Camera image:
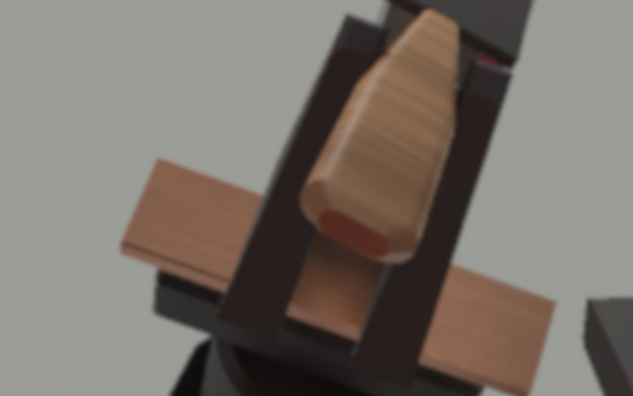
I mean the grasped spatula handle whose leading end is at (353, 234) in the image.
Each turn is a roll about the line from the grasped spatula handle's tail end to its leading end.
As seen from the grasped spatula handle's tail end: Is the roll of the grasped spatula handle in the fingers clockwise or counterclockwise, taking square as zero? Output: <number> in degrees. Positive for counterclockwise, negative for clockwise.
9
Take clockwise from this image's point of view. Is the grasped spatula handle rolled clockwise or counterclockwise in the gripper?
Clockwise
